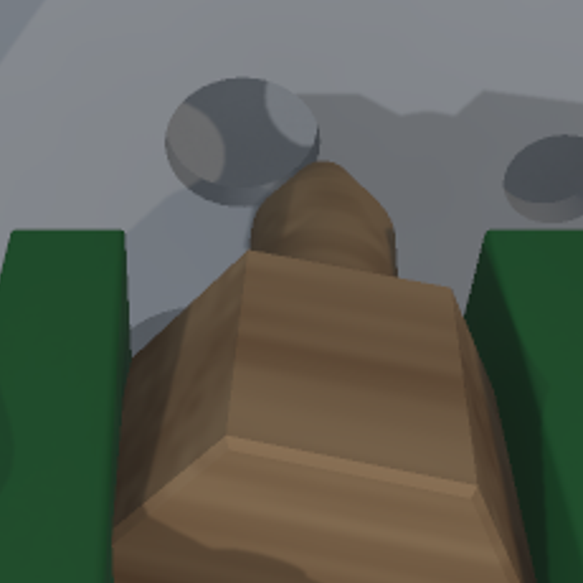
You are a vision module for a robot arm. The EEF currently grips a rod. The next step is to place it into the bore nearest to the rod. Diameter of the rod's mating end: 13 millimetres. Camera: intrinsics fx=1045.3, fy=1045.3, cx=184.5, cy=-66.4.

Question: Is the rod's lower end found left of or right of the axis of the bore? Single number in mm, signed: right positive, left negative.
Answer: 7.8
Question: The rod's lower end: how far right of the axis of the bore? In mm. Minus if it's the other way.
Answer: 7.8
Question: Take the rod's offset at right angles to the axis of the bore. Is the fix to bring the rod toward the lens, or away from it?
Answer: Away from the lens, 0.9 mm.
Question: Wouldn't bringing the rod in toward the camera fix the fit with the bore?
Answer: No
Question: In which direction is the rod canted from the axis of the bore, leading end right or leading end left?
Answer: Right
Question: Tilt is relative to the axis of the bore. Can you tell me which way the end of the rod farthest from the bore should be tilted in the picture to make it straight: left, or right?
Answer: Right
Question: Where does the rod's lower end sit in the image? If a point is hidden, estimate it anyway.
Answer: (323, 184)
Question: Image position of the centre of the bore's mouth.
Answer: (242, 144)
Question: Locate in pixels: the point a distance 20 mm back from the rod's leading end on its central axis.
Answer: (320, 339)
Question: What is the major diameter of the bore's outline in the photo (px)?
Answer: 155
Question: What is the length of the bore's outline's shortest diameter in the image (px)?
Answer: 129
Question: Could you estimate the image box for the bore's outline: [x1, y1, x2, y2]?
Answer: [165, 77, 320, 207]
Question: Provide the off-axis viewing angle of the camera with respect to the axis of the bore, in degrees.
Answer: 35
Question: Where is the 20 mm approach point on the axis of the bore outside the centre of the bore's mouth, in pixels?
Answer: (248, 275)
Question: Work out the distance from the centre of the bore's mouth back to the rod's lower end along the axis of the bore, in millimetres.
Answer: 9.1
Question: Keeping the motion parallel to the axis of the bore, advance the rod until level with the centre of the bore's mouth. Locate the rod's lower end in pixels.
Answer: (315, 130)
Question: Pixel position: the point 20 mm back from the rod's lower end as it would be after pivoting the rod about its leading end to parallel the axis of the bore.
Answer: (348, 338)
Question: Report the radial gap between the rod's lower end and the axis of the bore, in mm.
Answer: 7.9
